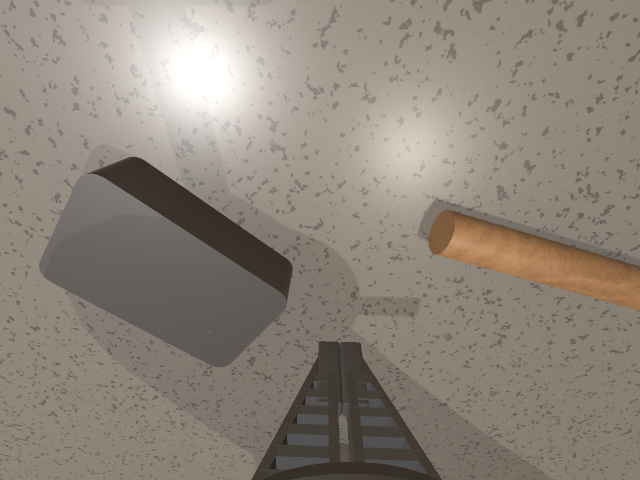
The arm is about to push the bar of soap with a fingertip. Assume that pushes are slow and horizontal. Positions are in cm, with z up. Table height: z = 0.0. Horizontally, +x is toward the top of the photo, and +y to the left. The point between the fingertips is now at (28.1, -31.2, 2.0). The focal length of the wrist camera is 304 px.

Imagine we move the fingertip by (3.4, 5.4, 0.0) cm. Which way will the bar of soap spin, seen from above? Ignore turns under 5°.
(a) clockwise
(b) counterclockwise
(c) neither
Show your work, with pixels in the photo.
The push goes from (339, 347) to (208, 284).
In the photo, it goes mostly left.
The center of mass is at (179, 269). Projected to the push's height, it's at (171, 281).
The push's line passes above the center of mass.
Pushing left, above the center of mass, turns it counterclockwise.
Answer: b
